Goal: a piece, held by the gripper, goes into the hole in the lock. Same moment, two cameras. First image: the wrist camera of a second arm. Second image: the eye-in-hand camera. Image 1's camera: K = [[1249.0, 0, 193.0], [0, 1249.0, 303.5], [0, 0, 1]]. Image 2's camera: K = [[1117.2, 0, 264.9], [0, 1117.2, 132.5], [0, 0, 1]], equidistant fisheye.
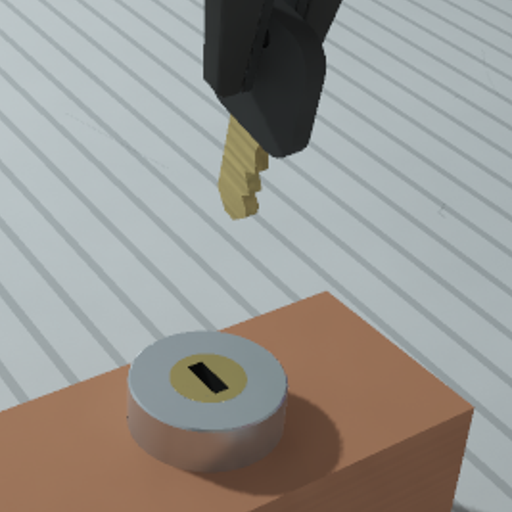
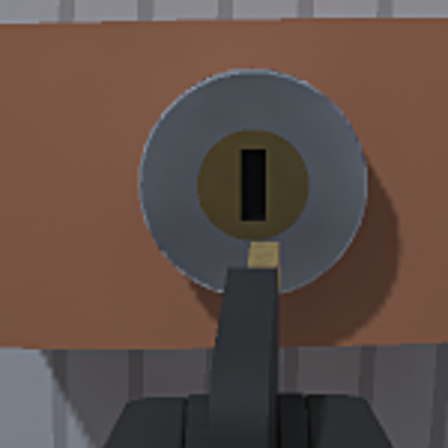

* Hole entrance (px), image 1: [208, 377]
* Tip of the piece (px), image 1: [235, 213]
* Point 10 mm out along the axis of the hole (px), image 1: [210, 334]
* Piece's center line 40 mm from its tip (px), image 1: [274, 15]
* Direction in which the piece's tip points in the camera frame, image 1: [-0.12, 0.65, 0.75]
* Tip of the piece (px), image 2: [266, 269]
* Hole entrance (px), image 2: [253, 185]
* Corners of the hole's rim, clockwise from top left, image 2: [239, 149], [265, 149], [266, 220], [240, 221]
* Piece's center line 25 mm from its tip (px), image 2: [253, 405]
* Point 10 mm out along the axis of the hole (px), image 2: [254, 195]
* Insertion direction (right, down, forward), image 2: [-0.02, -0.08, 1.00]
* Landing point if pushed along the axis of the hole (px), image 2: [259, 212]
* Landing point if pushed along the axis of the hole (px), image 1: [222, 386]
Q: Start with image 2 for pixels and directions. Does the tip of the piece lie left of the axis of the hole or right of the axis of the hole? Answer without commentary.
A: Right
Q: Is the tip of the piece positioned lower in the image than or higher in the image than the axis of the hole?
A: Lower
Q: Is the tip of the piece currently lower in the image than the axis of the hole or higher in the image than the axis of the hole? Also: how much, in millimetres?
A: Lower, 3.6 mm
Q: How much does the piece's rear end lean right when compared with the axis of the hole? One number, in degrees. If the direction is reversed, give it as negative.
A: -4
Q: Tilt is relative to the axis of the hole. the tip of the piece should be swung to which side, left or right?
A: left
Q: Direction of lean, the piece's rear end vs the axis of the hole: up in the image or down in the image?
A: Down
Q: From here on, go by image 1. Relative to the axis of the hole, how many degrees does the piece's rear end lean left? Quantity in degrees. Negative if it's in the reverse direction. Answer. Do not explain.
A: -5
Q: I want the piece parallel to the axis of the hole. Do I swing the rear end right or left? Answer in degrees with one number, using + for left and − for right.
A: 5
